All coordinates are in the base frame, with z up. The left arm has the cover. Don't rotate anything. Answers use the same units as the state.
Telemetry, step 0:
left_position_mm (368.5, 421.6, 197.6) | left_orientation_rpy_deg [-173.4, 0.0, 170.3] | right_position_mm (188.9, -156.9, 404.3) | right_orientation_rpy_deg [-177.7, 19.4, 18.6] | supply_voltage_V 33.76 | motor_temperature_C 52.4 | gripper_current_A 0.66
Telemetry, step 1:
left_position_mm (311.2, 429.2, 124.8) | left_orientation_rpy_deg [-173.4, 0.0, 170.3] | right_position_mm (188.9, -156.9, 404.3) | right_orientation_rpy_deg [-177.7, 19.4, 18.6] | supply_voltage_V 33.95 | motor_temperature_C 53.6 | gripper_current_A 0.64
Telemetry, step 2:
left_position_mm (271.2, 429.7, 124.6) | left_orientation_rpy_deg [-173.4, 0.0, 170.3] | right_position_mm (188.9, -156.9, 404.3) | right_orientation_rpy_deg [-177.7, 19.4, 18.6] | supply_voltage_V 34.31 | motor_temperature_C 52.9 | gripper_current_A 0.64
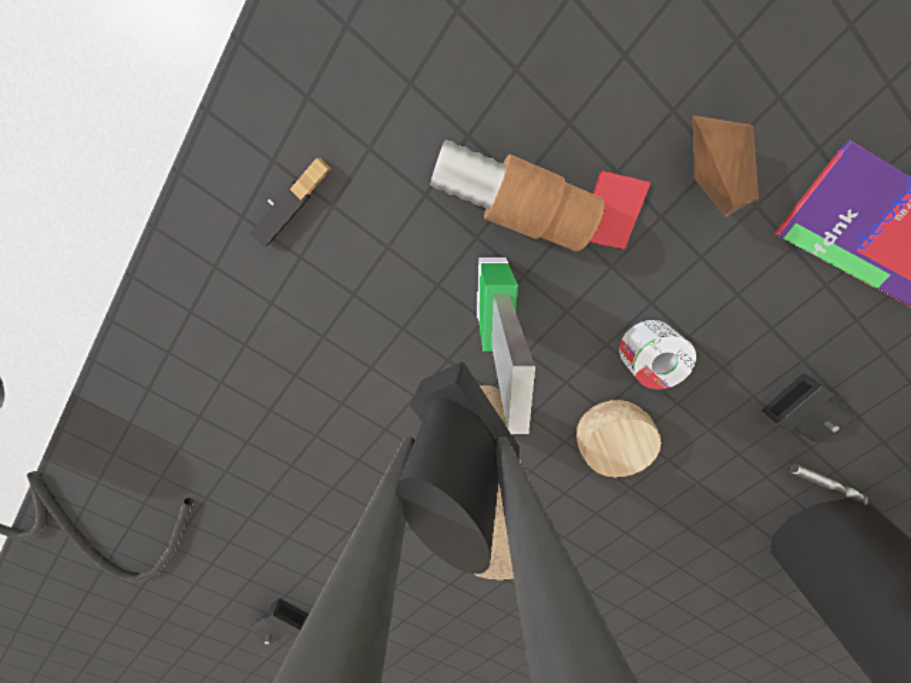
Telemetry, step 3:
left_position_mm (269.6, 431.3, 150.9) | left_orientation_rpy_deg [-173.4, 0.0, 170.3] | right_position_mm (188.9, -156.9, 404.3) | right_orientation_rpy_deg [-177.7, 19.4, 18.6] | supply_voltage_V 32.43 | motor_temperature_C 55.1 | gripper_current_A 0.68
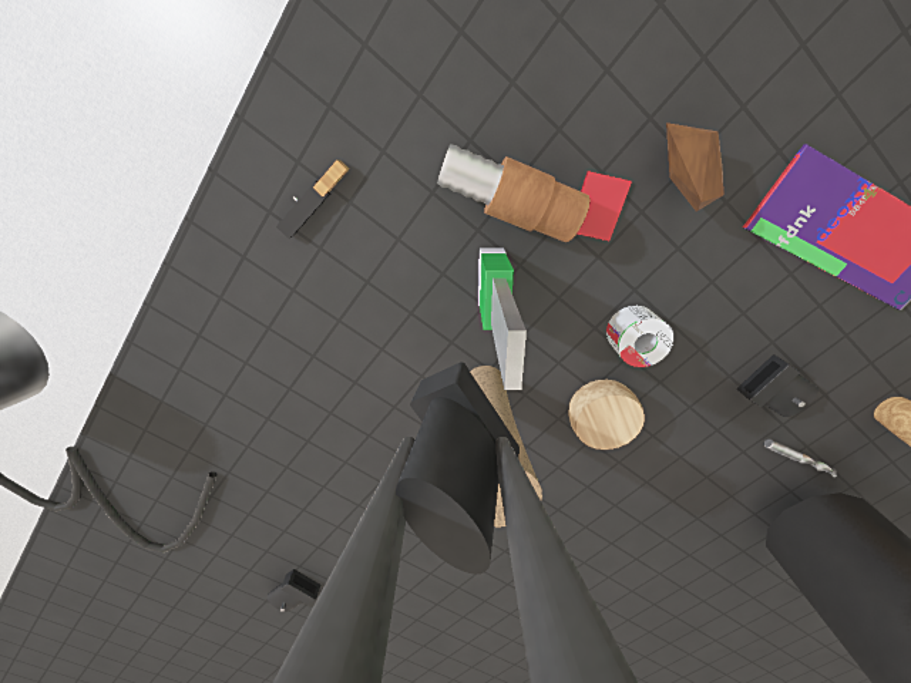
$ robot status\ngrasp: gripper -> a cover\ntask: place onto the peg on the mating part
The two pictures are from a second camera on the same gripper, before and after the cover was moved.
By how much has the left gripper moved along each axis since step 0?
(-98.9, 9.7, -46.7)
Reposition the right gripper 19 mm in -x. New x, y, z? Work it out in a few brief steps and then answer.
Now at (188.9, -156.9, 404.3)
Move by (-19.0, 0.0, 0.0)
x: 188.9 - 19.0 = 169.9
y: -156.9 + 0.0 = -156.9
z: 404.3 + 0.0 = 404.3
=> (169.9, -156.9, 404.3)
